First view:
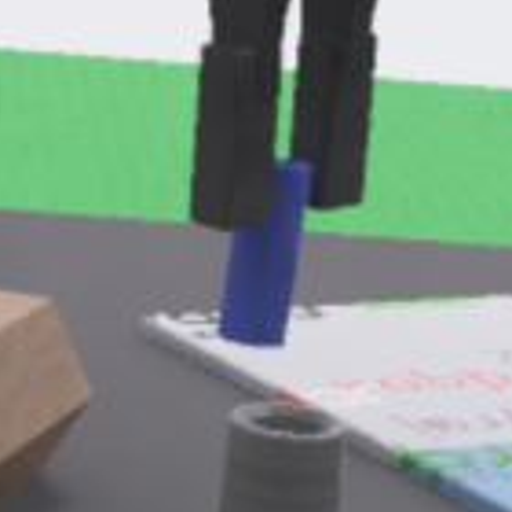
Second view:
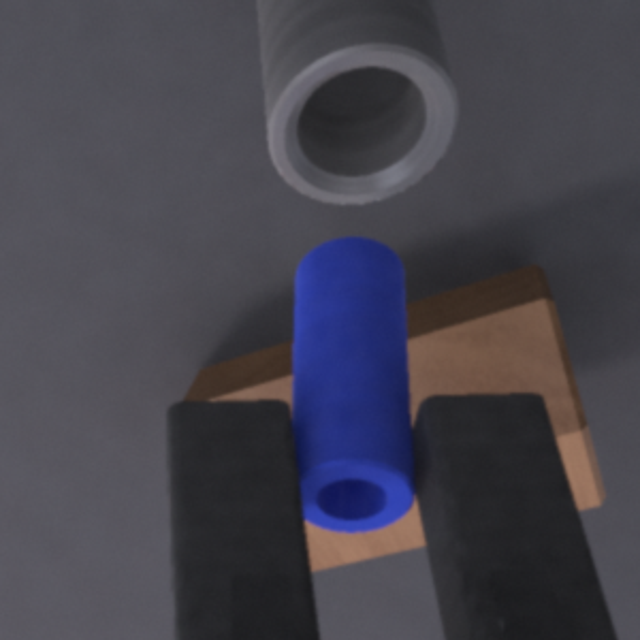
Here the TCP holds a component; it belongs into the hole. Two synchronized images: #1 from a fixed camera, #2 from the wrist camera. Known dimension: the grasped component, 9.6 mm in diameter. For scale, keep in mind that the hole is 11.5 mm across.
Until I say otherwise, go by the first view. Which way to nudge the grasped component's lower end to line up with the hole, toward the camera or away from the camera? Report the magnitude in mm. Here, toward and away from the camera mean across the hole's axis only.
toward, 6.3 mm

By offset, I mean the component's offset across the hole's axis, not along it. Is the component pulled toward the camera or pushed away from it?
pushed

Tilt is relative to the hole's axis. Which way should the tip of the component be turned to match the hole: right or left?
Right

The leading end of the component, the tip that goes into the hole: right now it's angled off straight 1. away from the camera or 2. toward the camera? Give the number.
2

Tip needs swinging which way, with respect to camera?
Away from the camera.

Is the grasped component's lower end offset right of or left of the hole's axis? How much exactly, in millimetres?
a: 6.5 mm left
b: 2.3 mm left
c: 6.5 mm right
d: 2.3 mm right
a
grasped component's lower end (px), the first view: [250, 340]
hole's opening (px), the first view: [289, 419]
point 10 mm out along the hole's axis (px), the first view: [296, 349]
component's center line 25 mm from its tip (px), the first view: [278, 161]
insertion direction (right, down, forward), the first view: [-0.08, 0.94, 0.33]
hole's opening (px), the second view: [362, 132]
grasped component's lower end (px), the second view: [349, 278]
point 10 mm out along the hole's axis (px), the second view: [374, 205]
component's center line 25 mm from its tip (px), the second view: [351, 499]
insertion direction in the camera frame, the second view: [0.03, -0.81, 0.58]
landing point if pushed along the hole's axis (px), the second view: [340, 213]
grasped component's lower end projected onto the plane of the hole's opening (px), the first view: [244, 402]
